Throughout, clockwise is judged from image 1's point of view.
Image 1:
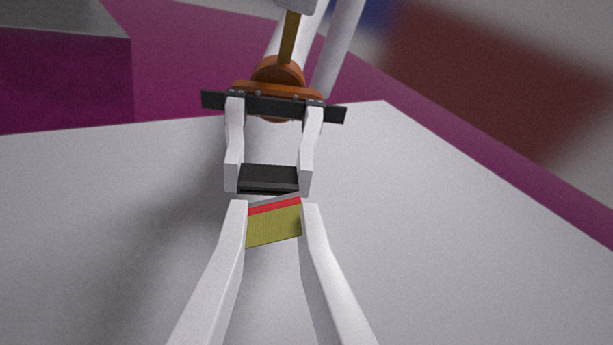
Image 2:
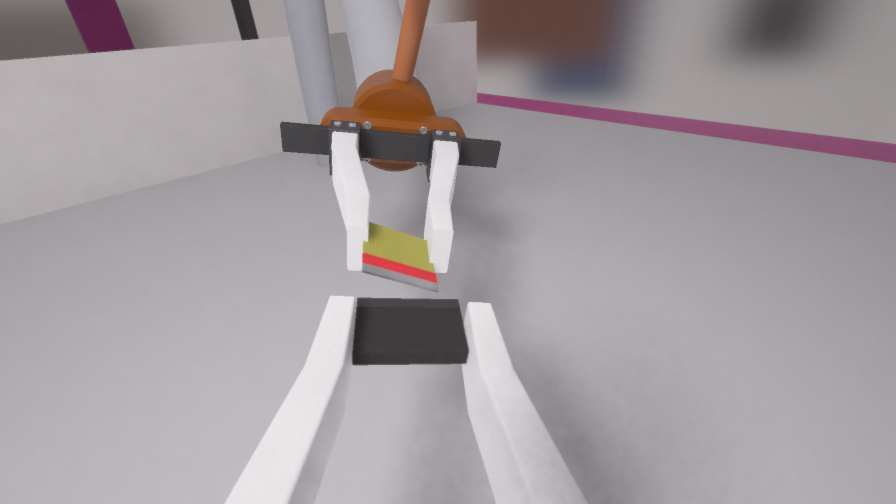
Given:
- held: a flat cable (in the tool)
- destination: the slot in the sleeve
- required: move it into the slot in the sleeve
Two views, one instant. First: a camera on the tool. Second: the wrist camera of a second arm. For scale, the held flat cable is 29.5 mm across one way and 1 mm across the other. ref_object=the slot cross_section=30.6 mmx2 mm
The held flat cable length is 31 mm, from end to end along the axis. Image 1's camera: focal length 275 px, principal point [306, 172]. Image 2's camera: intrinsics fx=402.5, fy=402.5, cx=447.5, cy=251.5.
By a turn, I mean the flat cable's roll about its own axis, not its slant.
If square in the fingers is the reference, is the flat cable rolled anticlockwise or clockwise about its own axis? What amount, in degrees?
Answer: Anticlockwise, 19.2°
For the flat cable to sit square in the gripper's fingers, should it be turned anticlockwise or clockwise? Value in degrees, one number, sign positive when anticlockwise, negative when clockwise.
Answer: -19.2
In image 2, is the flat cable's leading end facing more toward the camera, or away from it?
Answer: Toward
